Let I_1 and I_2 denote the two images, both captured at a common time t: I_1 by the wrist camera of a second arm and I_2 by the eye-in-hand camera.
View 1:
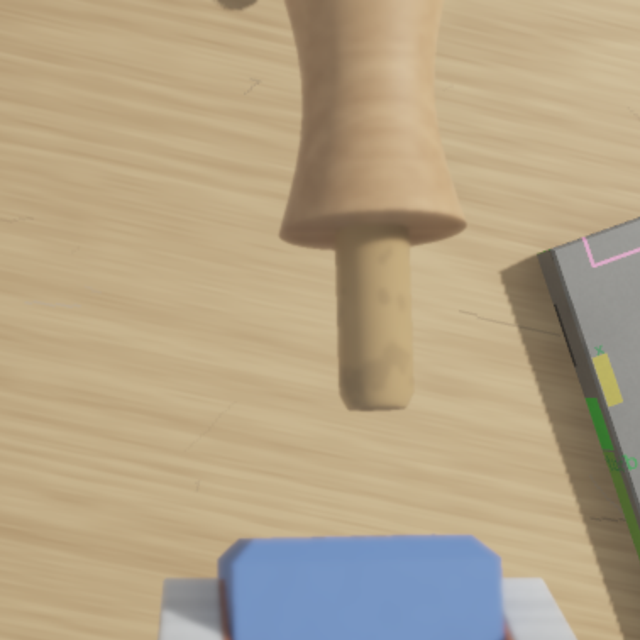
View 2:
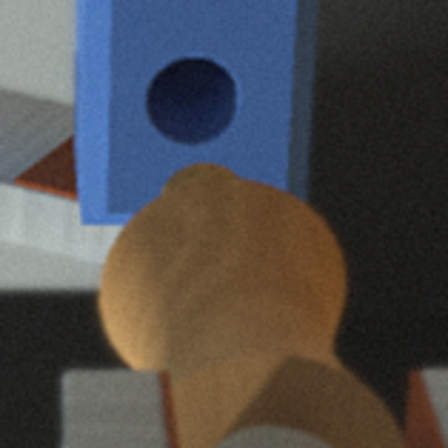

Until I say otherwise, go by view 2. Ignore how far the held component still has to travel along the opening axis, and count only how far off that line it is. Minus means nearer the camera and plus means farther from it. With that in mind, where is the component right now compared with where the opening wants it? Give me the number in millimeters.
+4 mm
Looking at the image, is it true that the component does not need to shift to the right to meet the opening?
No
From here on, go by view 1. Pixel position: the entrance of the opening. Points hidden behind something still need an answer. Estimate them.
(344, 537)
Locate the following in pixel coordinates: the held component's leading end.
(376, 408)
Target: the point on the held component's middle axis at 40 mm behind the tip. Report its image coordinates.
(365, 30)
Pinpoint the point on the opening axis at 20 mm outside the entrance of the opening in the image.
(339, 344)
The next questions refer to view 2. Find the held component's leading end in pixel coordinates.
(201, 196)
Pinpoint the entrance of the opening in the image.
(193, 100)
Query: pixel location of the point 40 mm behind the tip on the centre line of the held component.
(251, 425)
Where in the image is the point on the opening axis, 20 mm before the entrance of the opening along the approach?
(213, 188)
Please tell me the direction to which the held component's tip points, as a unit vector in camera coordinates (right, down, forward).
[-0.02, -0.39, 0.92]
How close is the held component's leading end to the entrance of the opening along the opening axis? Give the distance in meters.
0.013 m
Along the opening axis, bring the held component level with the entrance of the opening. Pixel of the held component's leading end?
(189, 138)
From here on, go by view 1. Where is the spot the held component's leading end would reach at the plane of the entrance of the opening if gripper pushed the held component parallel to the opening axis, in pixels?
(380, 536)
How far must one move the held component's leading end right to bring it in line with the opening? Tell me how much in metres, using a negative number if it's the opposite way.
-0.004
